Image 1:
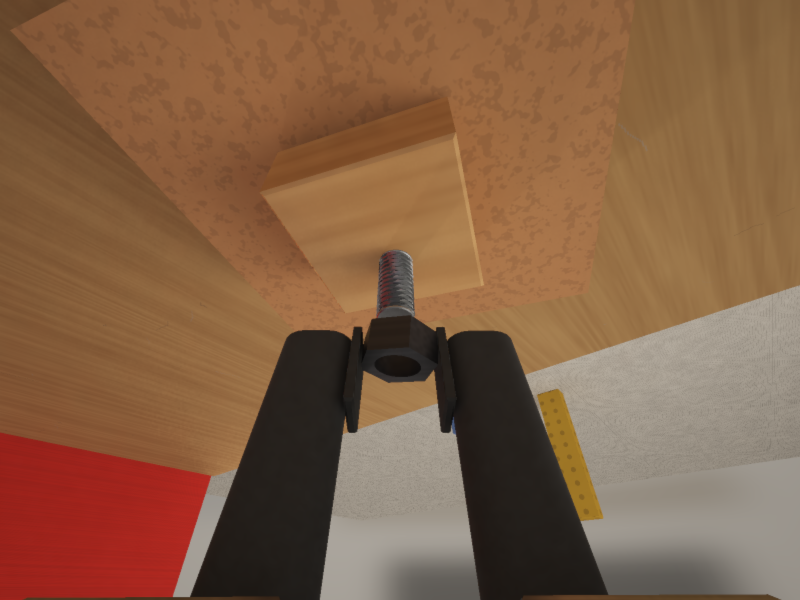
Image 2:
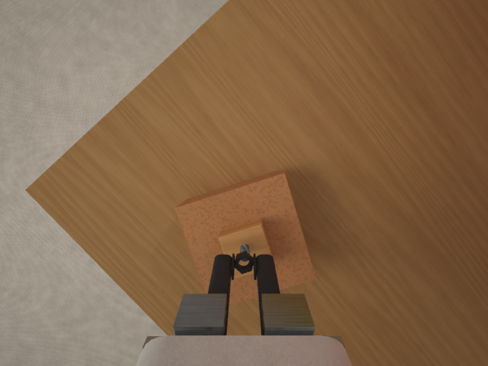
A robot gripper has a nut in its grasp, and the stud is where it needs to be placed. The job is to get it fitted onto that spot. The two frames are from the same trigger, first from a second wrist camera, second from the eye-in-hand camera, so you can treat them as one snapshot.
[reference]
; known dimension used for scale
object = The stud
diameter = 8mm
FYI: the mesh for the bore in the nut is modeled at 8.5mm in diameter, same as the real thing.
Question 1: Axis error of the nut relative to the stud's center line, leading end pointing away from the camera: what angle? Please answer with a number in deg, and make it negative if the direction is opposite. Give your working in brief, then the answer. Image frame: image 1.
Leading end at (400, 334)
10 mm back along its center line: (396, 383)
If it were straight, that would be at (400, 382)
The difference has a component of 1.0 px away from the camera
At about 2.65 px/mm, that's 1.0 / 2.65 = 0.4 mm
Its tail end leans asin(0.4 / 10) = 2° that way, so its leading end points toward the camera
=> -2
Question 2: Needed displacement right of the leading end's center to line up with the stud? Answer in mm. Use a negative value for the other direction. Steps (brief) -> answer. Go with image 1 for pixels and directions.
Leading end at (400, 334), stud at (395, 319)
Gap along the axis ≈ 4.1 mm
Pushed straight on, it lands at (400, 317)
Its miss has a component of 5.0 px right
Scale that way ≈ 4.97 px/mm
Offset = 5.0 / 4.97 = 1.0 mm
=> -1.0
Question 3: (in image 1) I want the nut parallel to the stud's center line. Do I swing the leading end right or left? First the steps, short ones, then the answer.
Leading end at (400, 334)
10 mm back along its center line: (396, 383)
If it were straight, that would be at (400, 382)
The difference has a component of 4.7 px left
At about 5.72 px/mm, that's 4.7 / 5.72 = 0.8 mm
Its tail end leans asin(0.8 / 10) = 5° that way, so its leading end points right
=> Left
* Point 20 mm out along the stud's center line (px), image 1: (394, 416)
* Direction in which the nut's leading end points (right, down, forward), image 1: [0.08, -0.78, 0.61]
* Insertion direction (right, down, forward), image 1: [0.00, -0.76, 0.65]
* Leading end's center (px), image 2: (243, 260)
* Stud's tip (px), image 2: (244, 257)
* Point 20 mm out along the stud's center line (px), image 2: (245, 271)
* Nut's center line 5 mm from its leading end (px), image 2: (244, 263)
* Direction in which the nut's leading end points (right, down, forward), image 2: [-0.08, -0.08, 0.99]
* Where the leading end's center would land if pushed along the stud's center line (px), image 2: (243, 257)
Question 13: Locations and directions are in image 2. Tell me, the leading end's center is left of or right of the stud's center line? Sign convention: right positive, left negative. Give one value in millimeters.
-1.0
